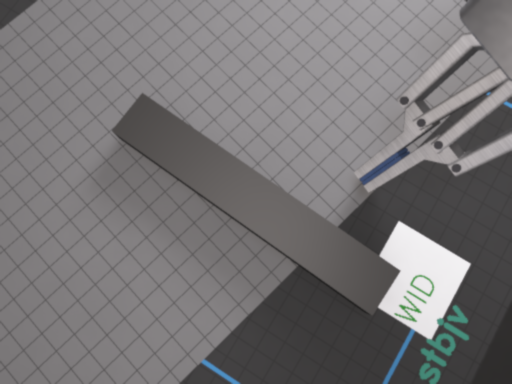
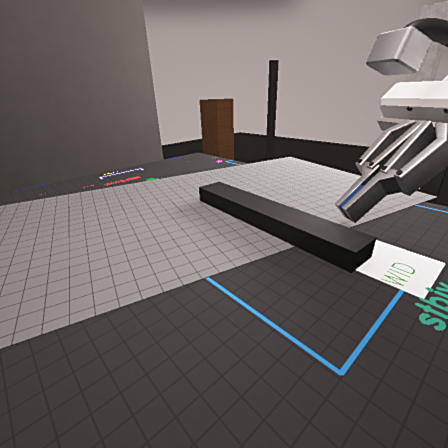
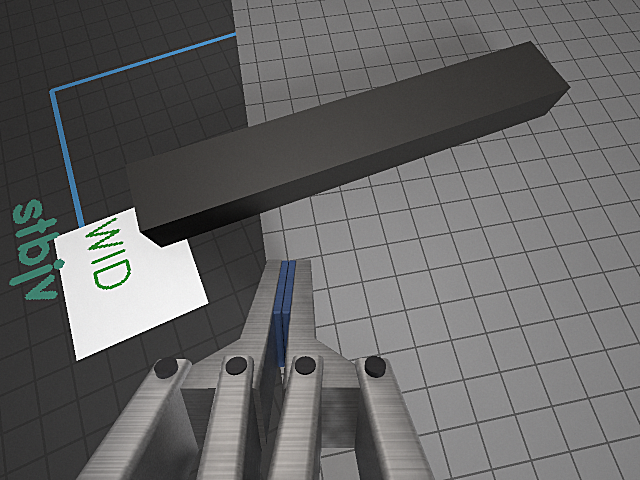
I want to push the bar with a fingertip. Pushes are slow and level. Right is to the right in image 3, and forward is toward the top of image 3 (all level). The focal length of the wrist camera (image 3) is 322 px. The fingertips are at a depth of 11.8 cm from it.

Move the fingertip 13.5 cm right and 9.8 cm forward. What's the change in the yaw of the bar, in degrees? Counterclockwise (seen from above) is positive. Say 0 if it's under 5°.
0
